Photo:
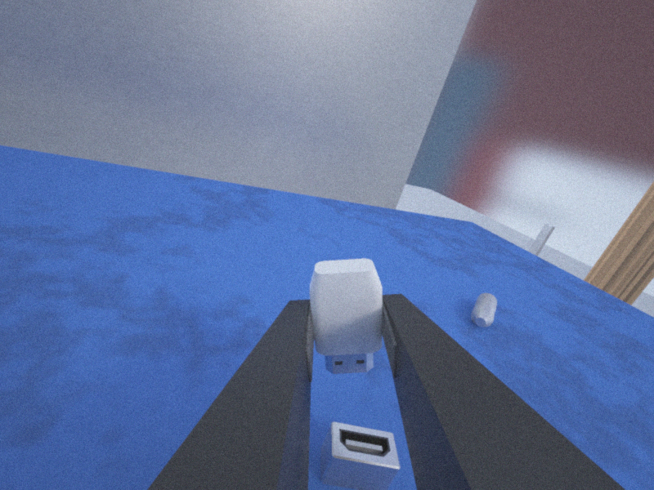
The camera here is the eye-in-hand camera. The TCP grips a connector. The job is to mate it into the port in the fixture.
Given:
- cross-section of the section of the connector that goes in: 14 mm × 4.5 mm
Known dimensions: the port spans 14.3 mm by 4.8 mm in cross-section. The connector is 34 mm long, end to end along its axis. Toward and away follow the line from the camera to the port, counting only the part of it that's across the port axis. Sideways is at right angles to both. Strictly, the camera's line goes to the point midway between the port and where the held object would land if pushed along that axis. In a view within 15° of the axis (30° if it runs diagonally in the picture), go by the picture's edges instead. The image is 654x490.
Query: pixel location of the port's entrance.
[365, 443]
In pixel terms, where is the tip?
[349, 367]
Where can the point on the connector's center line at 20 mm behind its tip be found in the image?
[346, 311]
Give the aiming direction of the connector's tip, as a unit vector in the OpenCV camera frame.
[0.07, 0.92, 0.39]
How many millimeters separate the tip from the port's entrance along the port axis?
17.6 mm
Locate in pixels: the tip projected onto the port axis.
[385, 402]
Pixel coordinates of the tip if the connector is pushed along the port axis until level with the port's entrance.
[332, 407]
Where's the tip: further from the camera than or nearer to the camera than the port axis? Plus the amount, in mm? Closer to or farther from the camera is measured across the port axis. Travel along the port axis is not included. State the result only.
4.5 mm further
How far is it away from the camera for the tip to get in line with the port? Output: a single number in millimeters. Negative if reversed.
-4.5
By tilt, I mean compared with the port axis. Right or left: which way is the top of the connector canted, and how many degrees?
Left, 18 degrees
